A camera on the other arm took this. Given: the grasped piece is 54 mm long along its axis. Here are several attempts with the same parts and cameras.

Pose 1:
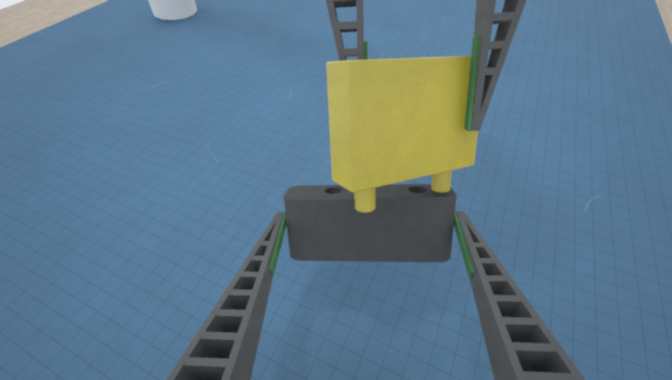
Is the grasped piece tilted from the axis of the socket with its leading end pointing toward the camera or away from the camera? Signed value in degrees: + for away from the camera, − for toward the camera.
0.0
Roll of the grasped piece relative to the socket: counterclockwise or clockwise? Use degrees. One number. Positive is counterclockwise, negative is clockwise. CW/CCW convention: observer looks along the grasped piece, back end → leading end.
31.6
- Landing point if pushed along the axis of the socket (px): (404, 201)

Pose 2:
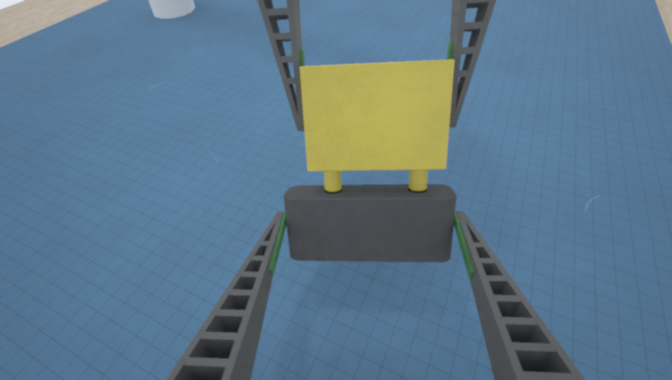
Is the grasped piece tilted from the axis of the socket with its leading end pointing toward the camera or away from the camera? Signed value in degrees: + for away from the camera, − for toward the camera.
0.0
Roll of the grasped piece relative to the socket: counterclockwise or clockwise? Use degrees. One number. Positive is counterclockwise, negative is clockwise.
0.0
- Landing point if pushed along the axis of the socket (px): (374, 190)

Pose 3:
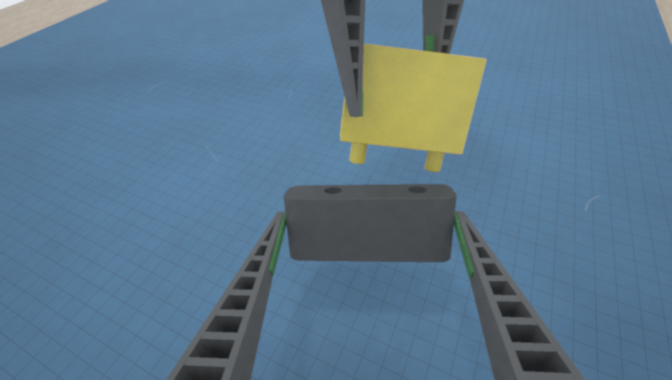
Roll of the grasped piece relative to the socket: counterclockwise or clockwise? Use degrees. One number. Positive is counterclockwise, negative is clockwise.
5.5
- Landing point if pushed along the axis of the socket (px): (394, 176)

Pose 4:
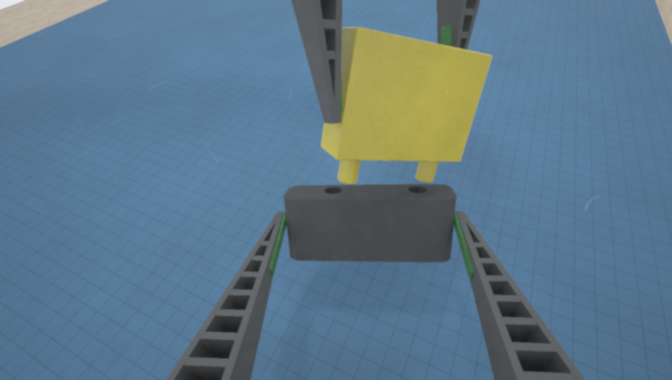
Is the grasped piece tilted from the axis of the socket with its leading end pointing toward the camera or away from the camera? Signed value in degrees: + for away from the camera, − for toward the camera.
0.0
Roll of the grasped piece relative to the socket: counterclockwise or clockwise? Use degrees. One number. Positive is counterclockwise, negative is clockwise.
28.6
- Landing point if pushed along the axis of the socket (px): (387, 197)

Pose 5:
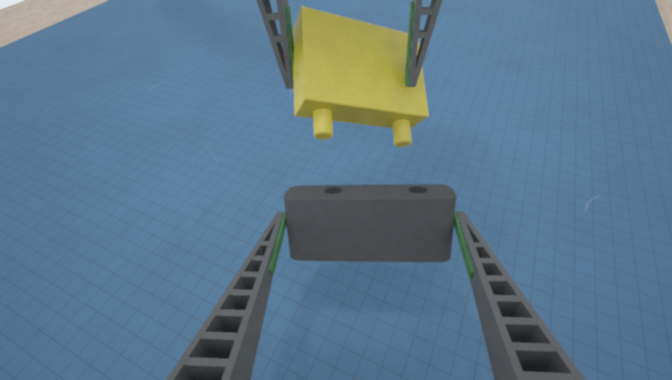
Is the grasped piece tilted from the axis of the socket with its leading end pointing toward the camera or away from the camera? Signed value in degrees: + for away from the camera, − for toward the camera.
-33.4
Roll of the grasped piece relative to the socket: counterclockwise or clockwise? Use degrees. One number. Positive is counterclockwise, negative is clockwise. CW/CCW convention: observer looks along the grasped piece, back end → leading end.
28.8
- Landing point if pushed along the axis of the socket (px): (366, 191)

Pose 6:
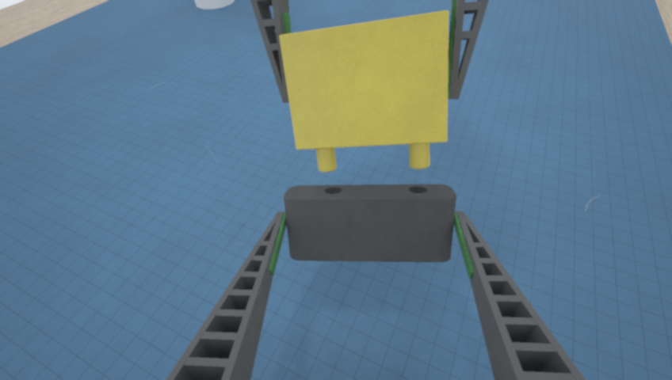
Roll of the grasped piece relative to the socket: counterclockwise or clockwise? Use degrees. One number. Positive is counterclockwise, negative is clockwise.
-8.2
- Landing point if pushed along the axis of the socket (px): (372, 197)

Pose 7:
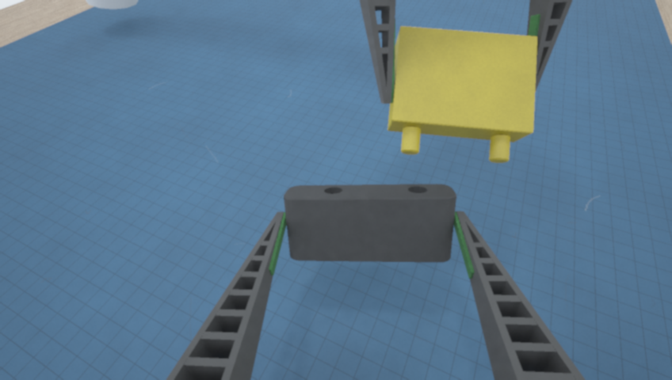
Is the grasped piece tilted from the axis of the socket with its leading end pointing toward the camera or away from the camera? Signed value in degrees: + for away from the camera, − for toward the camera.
-27.8
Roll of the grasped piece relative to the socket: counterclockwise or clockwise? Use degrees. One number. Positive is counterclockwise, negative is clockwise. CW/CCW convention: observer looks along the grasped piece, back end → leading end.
2.2
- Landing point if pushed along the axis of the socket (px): (451, 188)

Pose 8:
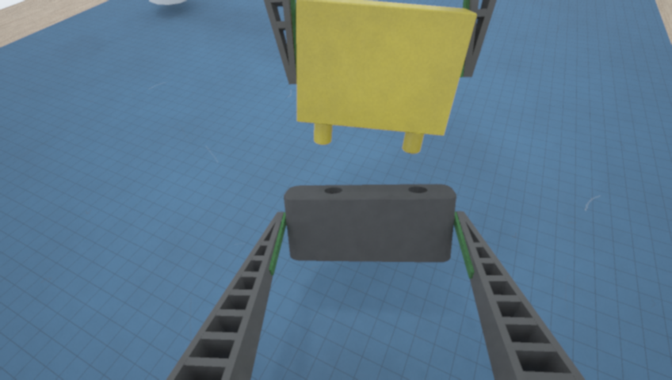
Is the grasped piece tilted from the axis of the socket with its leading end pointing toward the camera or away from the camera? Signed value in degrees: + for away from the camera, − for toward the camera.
13.3
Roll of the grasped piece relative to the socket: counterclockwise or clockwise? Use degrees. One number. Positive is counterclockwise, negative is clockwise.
0.0
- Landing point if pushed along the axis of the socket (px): (367, 190)
